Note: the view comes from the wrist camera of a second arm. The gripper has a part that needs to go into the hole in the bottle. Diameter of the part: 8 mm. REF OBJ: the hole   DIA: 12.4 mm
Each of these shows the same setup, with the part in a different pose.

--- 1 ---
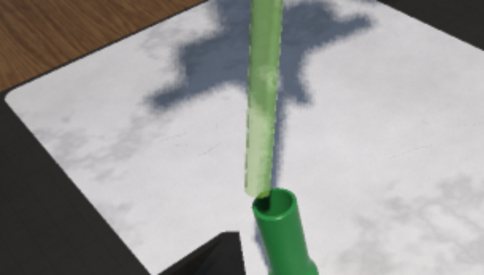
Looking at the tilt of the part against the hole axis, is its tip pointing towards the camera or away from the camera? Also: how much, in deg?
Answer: 7.9 degrees towards

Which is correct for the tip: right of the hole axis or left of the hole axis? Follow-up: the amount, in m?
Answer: 0.0042 m left
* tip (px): (257, 190)
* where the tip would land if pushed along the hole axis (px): (263, 213)

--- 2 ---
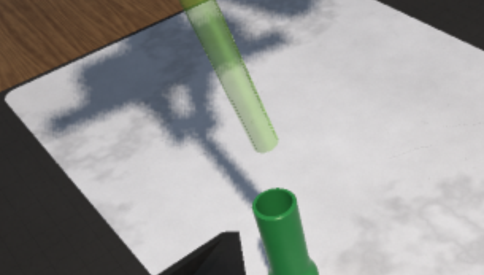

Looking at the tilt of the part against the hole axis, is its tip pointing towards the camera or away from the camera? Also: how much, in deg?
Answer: 1.7 degrees away

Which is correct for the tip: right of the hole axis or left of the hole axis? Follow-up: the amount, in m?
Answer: 0.0021 m right
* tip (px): (265, 143)
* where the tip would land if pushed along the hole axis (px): (280, 200)

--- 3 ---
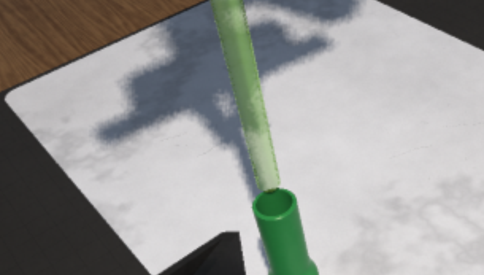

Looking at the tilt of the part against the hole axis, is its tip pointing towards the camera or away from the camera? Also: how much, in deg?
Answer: 3.1 degrees away

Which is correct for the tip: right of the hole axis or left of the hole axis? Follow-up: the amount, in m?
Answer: 0.0001 m left
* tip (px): (268, 183)
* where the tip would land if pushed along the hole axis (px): (269, 186)

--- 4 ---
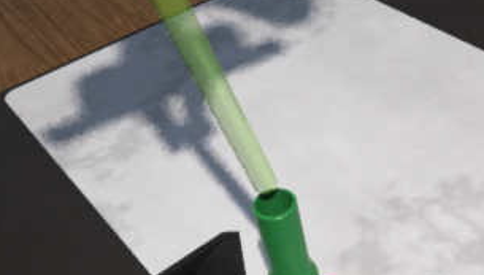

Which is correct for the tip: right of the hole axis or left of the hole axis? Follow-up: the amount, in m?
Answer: 0.0011 m left
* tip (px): (266, 184)
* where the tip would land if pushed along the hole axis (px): (268, 195)

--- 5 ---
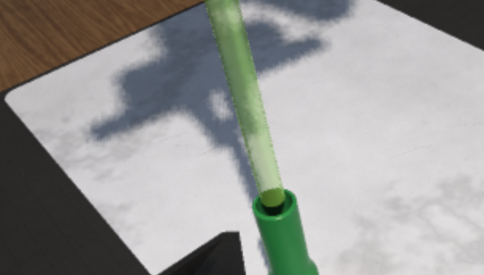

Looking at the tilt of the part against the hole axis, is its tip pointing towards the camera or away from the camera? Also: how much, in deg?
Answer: 0.0 degrees

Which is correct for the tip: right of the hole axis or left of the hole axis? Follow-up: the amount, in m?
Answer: 0.0000 m
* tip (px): (272, 198)
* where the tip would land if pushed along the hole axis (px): (274, 202)

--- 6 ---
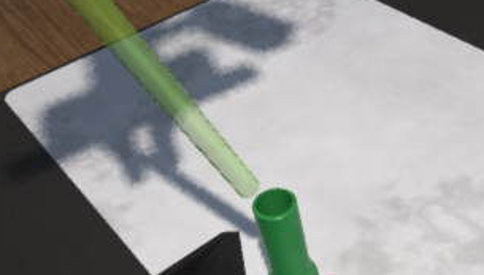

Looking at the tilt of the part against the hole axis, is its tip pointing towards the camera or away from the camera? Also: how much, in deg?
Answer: 6.2 degrees away

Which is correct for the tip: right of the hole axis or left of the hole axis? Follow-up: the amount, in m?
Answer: 0.0066 m left
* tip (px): (249, 188)
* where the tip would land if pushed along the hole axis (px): (251, 195)

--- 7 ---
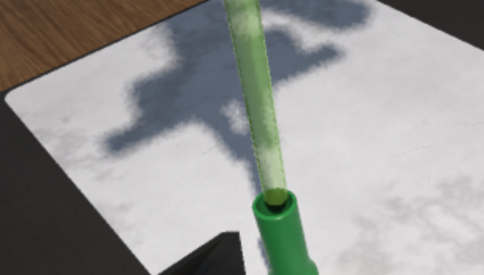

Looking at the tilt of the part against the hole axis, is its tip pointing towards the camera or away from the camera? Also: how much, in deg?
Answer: 6.5 degrees away

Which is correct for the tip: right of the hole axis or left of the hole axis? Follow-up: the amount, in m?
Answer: 0.0011 m right
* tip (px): (275, 196)
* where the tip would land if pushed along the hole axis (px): (276, 197)
